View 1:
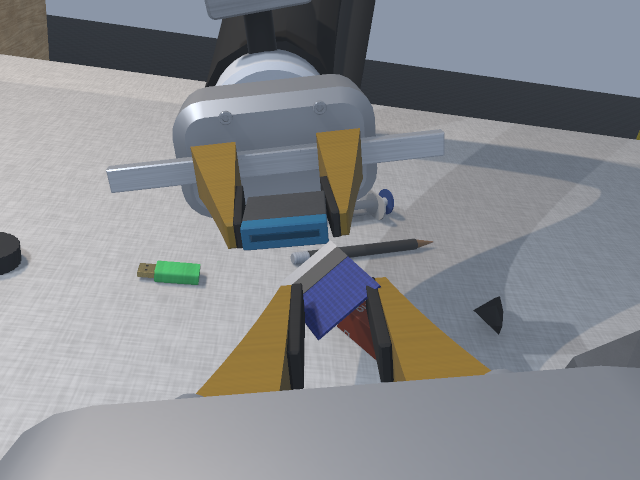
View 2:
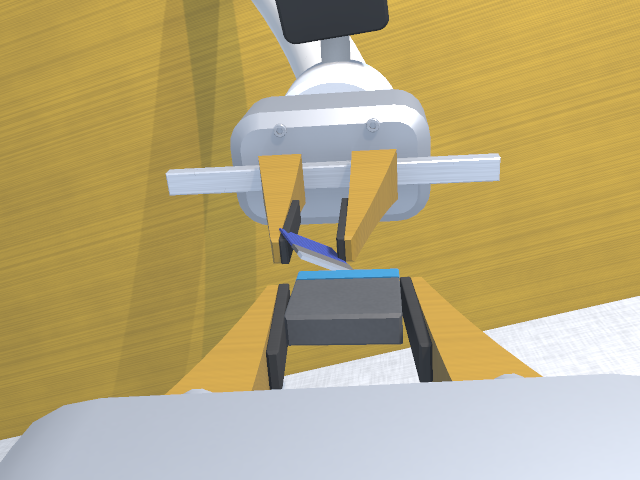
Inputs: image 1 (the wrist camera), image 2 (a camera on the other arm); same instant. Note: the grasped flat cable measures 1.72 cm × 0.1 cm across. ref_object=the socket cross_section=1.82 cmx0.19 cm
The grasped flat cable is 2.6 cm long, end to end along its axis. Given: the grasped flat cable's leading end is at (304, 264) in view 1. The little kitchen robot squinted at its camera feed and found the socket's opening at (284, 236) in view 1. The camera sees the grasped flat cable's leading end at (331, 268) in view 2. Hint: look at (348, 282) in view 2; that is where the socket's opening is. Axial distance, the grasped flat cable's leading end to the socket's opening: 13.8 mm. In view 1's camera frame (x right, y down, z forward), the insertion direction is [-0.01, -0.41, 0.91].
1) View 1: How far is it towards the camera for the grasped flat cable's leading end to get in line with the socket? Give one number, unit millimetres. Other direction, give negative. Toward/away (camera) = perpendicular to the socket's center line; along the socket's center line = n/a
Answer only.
1.1

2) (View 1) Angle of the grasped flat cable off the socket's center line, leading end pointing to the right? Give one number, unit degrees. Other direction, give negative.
-21

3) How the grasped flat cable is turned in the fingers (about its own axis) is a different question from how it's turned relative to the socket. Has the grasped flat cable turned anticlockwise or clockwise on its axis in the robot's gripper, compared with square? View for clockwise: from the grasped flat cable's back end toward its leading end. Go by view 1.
anticlockwise

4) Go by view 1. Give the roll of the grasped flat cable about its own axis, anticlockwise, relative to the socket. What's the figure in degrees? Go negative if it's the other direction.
29

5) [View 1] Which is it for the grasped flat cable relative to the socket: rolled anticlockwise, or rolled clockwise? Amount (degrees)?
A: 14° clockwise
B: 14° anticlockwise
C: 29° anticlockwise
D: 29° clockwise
C

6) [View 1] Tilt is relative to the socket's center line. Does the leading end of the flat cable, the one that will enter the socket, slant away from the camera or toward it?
away

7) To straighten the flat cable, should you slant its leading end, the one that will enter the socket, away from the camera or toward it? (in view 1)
toward
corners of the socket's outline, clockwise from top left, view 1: (249, 236), (318, 230), (319, 236), (250, 242)
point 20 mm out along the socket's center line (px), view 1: (282, 271)
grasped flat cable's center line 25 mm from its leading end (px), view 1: (347, 311)
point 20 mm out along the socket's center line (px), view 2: (352, 252)
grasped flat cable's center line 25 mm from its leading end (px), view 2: (306, 239)
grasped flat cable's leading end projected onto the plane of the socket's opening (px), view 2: (327, 290)
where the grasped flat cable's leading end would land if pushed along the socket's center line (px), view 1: (304, 240)

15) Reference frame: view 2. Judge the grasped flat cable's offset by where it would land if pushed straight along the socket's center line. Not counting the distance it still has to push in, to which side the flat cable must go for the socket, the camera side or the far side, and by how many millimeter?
To the camera side, 2.7 mm.

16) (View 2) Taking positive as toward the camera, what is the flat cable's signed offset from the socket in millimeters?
-2.7 mm
